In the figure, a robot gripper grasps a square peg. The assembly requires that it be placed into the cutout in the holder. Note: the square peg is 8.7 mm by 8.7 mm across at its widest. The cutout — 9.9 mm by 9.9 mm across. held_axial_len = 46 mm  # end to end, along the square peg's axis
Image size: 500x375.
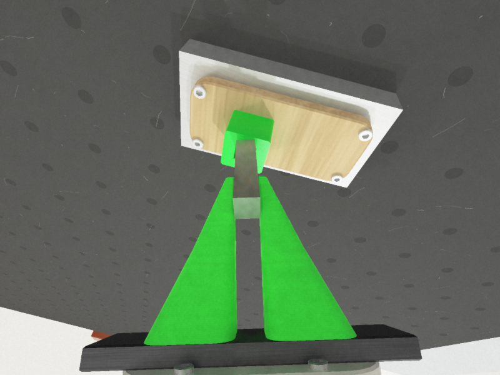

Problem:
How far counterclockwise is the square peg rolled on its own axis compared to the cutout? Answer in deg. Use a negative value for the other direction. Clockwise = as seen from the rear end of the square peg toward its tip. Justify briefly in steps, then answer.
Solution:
Across its tip, its midline runs from [236, 148] to [255, 148]
Matched to the cutout, that would run from [236, 146] to [254, 149]
So it's rolled about 13° counterclockwise
Answer: 13
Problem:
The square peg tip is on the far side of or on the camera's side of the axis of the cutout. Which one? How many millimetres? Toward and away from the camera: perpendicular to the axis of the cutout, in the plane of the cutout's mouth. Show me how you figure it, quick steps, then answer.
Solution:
Tip at [245, 148], cutout at [244, 153]
Gap along the axis ≈ 2.0 mm
Pushed straight in, it lands at [246, 145]
Its miss has a component of 8.3 px towards the camera
Scale that way ≈ 1.57 px/mm
Offset = 8.3 / 1.57 = 5.3 mm
Answer: Camera's side, 5.3 mm
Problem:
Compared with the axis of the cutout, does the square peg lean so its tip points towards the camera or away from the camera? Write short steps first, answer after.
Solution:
Tip at [245, 148]
30 mm back along its center line: [246, 182]
If it were straight, that would be at [232, 195]
The difference has a component of 14.1 px towards the camera
At about 1.68 px/mm, that's 14.1 / 1.68 = 8.4 mm
Its rear end leans asin(8.4 / 30) = 16° that way, so its tip points away from the camera
Answer: Away
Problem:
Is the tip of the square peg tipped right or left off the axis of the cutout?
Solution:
Left
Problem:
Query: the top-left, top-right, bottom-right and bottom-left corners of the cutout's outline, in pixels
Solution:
[235, 143], [255, 148], [252, 163], [233, 158]
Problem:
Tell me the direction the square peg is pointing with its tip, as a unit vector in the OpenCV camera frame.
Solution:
[-0.02, -0.55, 0.83]
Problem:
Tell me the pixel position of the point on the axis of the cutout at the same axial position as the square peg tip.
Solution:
[243, 156]
